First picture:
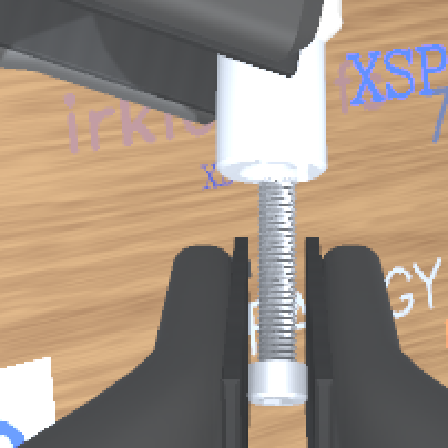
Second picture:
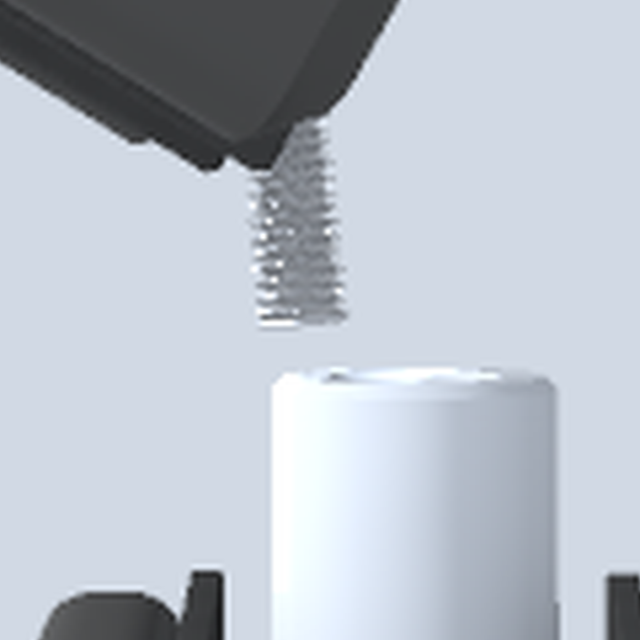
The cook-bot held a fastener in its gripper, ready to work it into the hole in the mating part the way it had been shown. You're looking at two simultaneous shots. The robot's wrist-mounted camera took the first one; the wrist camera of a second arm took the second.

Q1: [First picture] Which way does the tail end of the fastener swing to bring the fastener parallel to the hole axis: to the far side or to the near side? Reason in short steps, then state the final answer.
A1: Tip at (277, 182)
10 mm back along its center line: (277, 310)
If it were straight, that would be at (277, 312)
The difference has a component of 1.6 px to the near side
At about 1.86 px/mm, that's 1.6 / 1.86 = 0.9 mm
Its tail end leans asin(0.9 / 10) = 5° that way, so its tip points to the far side
Answer: Far side
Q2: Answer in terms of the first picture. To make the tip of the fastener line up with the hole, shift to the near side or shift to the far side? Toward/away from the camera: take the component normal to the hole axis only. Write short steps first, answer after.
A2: The first picture: tip at (277, 182), hole at (271, 172)
The second picture: tip at (302, 322), hole at (414, 375)
Let g be the gap along the axis, d the offset away from the first picture's camera, and s the offset to the right in the first picture
s ≈ 0.5 mm
In the first picture it looks 0.8 mm out along the axis: 0.97 g + 0.24 d = 0.8
In the second picture it looks -3.5 mm across the axis (right is positive): 0.94 d - 0.35 s = -3.5
Solving: g = 1.7 mm, d = -3.5 mm
Answer: Far side
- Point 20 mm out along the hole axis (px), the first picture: (271, 430)
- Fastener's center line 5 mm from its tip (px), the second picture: (289, 163)
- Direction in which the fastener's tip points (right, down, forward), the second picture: [0.08, 1.00, 0.03]
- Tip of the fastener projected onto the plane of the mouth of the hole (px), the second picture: (303, 377)
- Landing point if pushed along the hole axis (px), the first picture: (277, 161)
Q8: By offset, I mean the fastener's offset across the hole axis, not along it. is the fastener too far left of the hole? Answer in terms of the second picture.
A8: yes
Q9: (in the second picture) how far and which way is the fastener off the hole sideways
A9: 3.5 mm left
